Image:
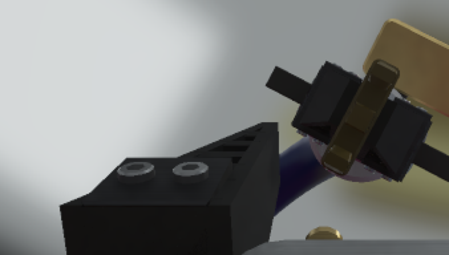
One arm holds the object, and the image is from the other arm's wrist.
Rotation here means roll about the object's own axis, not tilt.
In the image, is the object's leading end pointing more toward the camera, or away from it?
Toward
